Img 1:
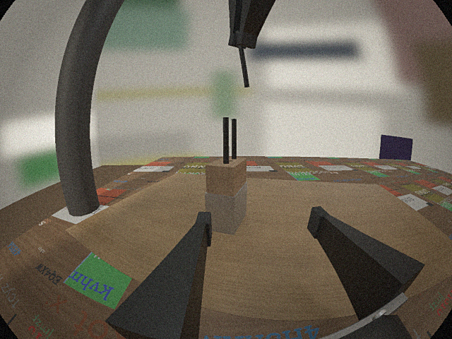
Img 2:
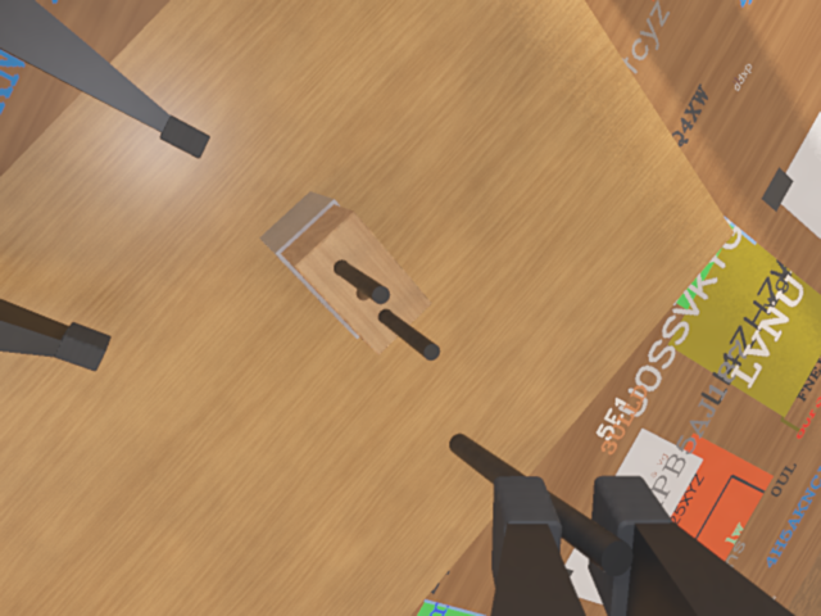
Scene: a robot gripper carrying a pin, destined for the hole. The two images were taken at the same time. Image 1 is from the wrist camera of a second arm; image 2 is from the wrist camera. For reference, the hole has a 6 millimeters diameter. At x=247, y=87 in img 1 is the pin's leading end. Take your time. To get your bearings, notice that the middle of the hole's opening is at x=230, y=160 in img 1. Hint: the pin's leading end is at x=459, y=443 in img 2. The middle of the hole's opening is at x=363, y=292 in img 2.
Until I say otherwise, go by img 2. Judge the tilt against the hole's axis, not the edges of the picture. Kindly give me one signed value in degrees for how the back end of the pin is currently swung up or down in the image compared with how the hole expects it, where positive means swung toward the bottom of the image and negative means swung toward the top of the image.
-11°
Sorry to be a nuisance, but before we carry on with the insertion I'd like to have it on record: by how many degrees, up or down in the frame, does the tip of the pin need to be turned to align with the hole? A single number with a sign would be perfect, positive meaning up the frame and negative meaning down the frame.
+11°
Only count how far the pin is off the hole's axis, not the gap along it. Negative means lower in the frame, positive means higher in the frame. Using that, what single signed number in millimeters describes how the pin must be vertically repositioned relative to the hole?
+22.4 mm
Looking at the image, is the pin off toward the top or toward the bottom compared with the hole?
It's off toward the bottom of the image.
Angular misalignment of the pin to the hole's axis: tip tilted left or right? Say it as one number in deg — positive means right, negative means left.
5
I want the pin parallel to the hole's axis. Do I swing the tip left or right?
left
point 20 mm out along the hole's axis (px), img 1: x=230, y=141
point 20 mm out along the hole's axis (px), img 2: x=381, y=305
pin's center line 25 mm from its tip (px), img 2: x=499, y=473
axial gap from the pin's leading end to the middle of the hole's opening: 80.1 mm
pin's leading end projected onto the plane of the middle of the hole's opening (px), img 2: x=366, y=350
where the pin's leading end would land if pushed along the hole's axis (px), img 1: x=247, y=158
